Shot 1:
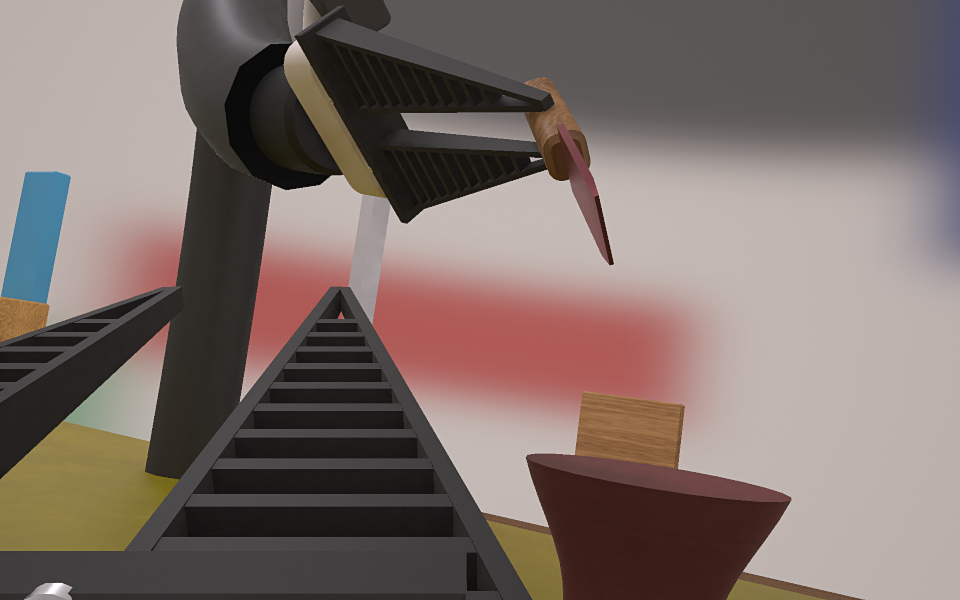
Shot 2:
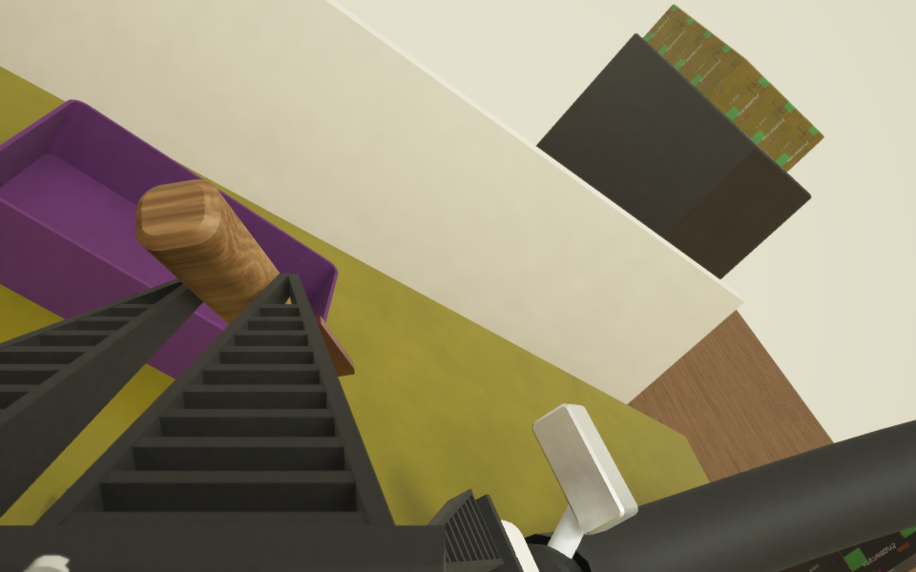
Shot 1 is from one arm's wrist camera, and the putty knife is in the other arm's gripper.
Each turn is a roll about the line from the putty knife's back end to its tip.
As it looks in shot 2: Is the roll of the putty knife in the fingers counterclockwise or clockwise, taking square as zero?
Counterclockwise
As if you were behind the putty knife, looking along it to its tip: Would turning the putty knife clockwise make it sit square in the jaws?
Yes
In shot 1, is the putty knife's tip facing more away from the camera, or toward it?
Toward
